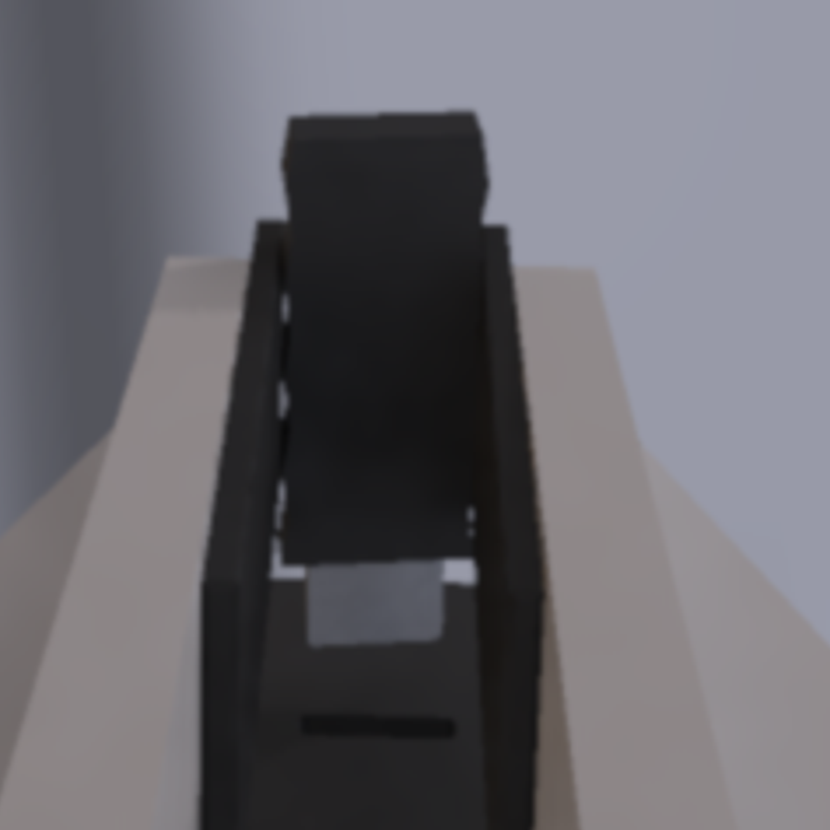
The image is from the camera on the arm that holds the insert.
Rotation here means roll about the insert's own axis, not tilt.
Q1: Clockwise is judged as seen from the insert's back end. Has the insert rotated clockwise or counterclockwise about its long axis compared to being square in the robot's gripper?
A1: counterclockwise
